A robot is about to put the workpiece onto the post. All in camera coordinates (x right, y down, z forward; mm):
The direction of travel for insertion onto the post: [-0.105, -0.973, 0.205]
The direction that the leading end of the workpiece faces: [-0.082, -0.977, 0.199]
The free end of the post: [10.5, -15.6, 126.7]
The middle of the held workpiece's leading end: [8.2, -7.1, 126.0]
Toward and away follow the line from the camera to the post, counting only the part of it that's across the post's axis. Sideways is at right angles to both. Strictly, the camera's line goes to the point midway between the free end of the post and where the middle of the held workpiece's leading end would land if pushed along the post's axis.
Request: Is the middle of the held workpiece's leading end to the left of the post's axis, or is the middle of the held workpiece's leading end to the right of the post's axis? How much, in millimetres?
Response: Left, 3.3 mm
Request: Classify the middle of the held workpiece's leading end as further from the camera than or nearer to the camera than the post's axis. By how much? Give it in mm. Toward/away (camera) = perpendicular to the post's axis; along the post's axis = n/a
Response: Further, 0.7 mm
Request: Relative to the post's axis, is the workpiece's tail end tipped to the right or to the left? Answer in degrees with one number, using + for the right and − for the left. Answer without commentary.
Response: -1
